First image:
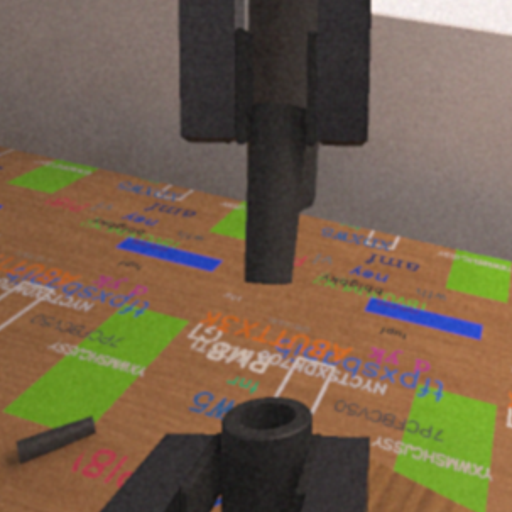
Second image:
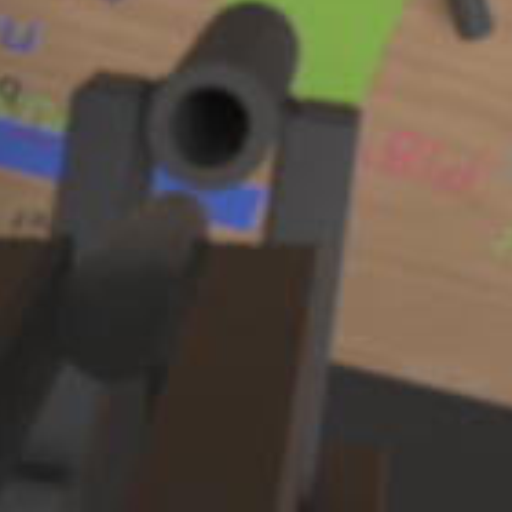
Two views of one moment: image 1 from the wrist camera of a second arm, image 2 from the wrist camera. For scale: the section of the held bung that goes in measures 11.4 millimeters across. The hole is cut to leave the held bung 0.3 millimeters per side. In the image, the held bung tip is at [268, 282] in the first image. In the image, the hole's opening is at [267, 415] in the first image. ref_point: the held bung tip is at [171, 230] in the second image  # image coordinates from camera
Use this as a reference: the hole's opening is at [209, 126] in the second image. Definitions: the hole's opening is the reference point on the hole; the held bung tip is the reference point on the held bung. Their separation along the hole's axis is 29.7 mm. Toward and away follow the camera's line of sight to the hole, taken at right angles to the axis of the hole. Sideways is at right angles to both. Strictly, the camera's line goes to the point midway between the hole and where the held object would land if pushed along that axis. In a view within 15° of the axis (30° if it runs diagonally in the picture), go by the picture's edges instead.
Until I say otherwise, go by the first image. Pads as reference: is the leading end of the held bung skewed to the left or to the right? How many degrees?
2.3° left
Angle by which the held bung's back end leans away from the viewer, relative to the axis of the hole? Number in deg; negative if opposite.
8.7
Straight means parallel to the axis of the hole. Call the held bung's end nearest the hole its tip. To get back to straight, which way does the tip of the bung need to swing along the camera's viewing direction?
Away from the camera
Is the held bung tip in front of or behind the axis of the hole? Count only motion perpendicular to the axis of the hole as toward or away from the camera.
in front
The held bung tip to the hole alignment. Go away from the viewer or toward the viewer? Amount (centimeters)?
0.38 cm away
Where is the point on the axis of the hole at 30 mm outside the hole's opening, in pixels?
[269, 276]
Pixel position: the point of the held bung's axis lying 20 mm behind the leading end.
[275, 185]
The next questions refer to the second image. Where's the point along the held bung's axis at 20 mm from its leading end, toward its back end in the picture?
[145, 270]
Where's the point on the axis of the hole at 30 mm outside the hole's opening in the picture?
[171, 199]
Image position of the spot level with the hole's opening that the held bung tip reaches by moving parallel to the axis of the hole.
[209, 153]
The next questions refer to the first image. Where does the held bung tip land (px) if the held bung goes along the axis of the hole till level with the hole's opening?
[266, 424]
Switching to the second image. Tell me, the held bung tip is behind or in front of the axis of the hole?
behind
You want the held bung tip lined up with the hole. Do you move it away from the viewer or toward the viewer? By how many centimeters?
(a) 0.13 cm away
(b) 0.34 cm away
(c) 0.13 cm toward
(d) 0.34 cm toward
d
